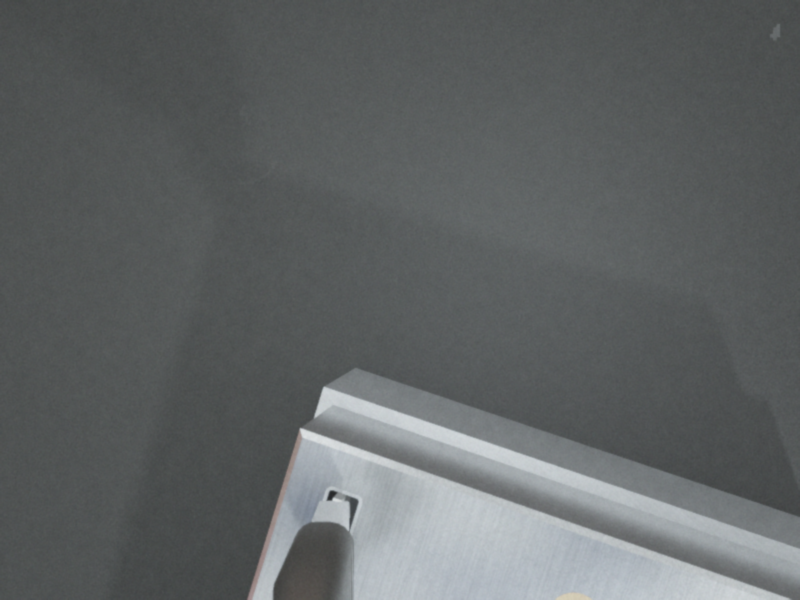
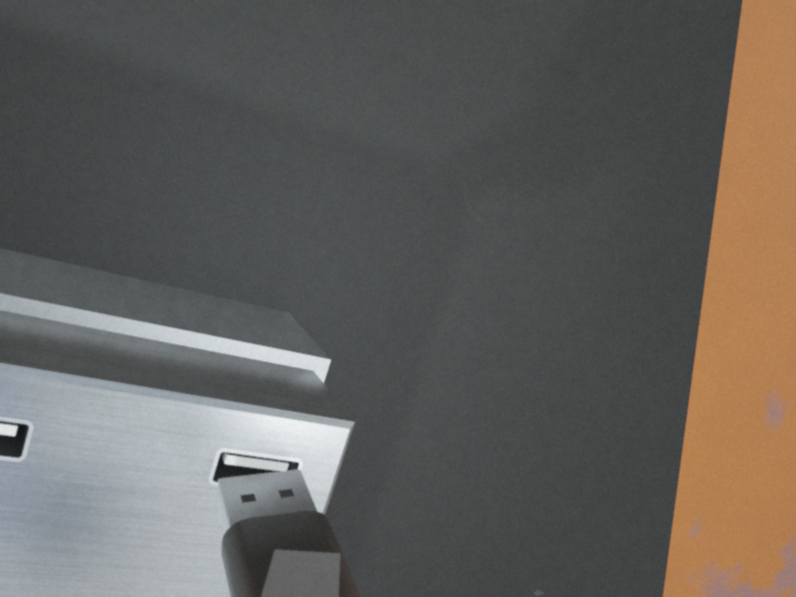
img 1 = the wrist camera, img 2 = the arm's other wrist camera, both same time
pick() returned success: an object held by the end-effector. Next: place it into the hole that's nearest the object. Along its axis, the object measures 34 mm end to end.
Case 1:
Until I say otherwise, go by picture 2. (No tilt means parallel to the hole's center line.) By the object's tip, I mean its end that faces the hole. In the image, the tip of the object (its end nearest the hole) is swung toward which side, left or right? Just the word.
right

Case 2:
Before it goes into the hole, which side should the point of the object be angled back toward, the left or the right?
It should be angled back toward the left.

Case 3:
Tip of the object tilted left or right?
Right

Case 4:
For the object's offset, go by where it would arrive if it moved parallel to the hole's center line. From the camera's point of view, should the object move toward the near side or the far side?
Toward the near side.

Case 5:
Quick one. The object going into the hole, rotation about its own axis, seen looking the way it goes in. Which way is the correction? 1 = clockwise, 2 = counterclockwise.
1

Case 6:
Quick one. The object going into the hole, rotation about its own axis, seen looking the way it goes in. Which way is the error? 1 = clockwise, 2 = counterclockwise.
2

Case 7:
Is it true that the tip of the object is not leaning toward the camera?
No

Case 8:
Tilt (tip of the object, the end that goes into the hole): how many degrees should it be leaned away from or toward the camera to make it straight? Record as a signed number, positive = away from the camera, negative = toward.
5°

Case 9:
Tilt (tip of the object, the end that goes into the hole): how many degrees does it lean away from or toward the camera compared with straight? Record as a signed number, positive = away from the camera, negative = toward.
-5°
